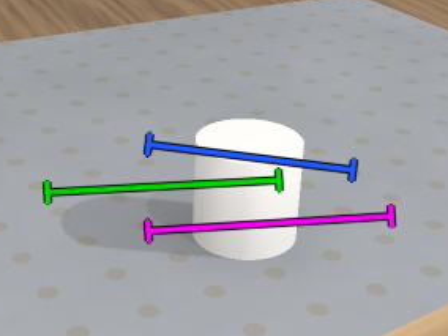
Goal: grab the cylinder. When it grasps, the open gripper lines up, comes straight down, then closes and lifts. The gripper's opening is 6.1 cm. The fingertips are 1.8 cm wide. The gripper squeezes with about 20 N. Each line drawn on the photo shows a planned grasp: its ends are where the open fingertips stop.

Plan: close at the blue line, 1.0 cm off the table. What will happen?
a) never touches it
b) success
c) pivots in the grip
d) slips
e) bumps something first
a
